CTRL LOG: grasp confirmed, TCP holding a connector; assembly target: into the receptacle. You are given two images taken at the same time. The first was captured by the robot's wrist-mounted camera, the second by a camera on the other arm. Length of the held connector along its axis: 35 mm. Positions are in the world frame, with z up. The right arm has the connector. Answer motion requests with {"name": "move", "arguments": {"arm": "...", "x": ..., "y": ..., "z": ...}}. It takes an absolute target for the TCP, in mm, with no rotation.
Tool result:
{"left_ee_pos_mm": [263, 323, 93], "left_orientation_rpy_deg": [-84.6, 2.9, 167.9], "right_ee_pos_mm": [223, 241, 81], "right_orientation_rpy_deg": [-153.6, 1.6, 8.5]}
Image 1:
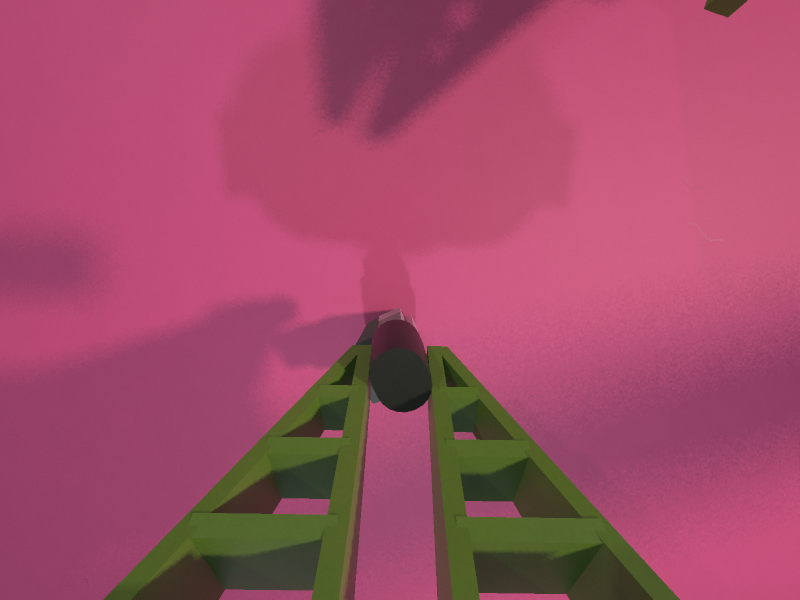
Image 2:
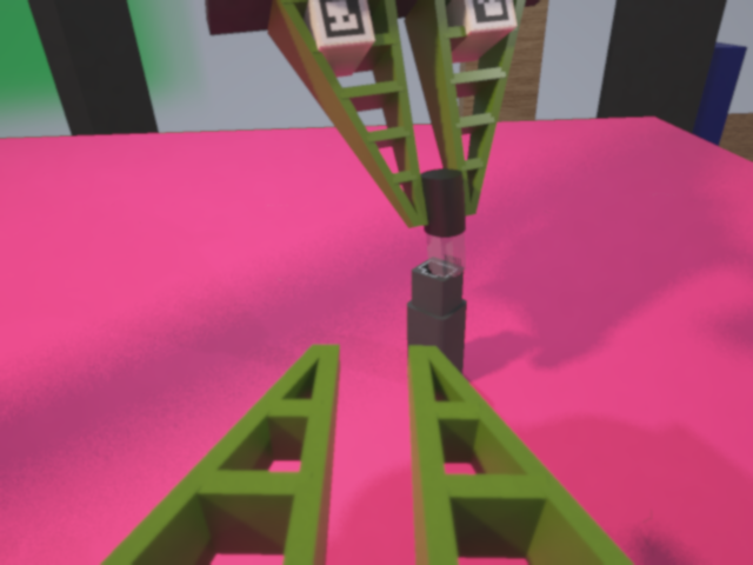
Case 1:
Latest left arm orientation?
[-84.6, 2.9, 167.9]
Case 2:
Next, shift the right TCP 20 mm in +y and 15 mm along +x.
{"name": "move", "arguments": {"arm": "right", "x": 238, "y": 261, "z": 81}}
